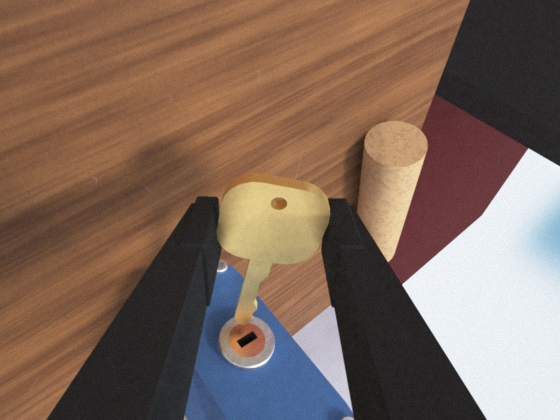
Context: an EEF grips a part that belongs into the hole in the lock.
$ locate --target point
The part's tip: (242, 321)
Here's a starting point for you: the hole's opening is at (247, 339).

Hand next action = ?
Roll the part 41° counterclockwise, as seen from its back end. Move the part 3 mm right and 4 mm closer to the camera. Then guide it straight in.

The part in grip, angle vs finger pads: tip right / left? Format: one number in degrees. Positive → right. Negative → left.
-11

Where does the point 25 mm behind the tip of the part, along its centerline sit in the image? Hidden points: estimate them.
(256, 275)

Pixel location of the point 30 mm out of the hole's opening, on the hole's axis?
(264, 286)

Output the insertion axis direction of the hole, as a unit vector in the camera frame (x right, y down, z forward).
[-0.22, 0.73, 0.65]

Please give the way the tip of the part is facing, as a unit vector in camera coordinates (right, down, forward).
[-0.22, 0.73, 0.65]

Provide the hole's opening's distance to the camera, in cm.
13.7 cm

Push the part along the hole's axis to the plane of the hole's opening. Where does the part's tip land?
(241, 327)

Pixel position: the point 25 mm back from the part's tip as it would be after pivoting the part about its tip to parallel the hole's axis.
(256, 275)
